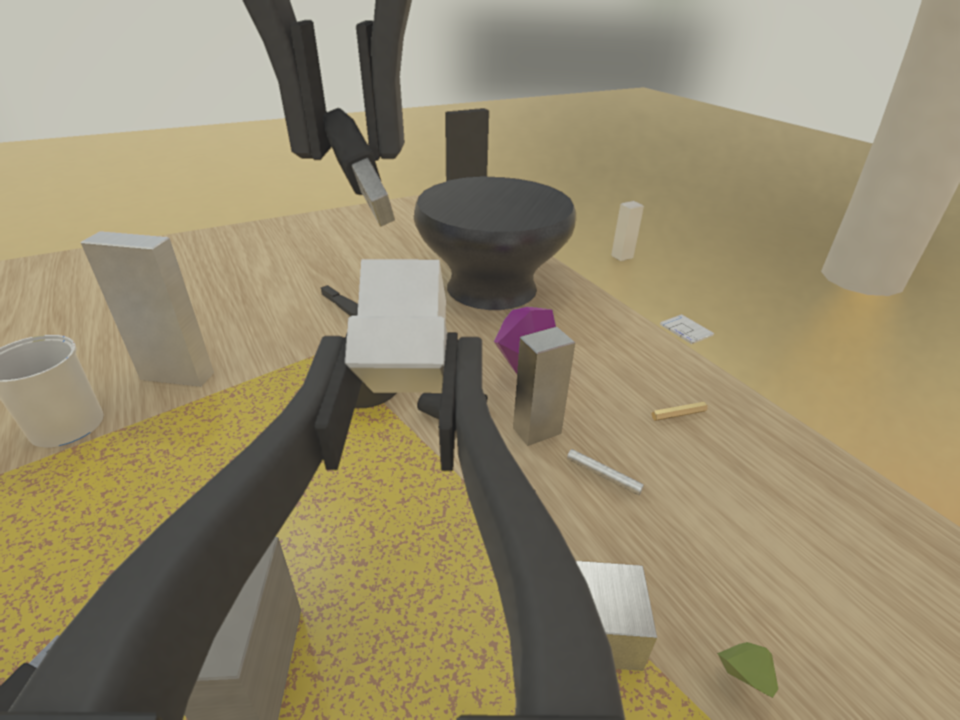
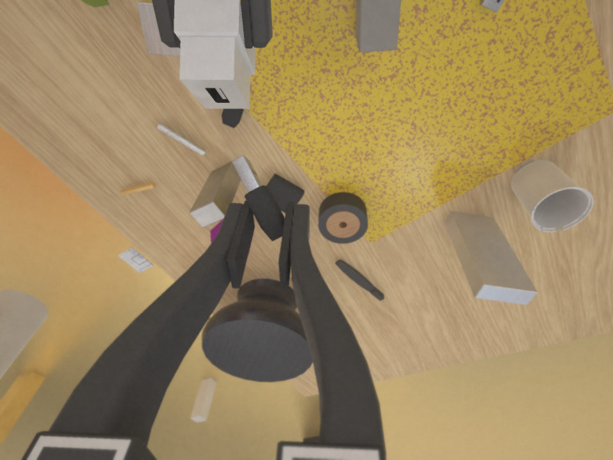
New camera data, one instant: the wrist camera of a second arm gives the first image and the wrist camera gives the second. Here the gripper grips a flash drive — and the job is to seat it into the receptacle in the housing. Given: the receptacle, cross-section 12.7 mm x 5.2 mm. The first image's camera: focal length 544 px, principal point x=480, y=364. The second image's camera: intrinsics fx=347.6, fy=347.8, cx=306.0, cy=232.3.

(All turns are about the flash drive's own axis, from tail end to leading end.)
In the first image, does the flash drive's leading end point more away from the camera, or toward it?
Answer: toward

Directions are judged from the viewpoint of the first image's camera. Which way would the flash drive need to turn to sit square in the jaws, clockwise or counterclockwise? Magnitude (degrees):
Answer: clockwise, 0.8 deg
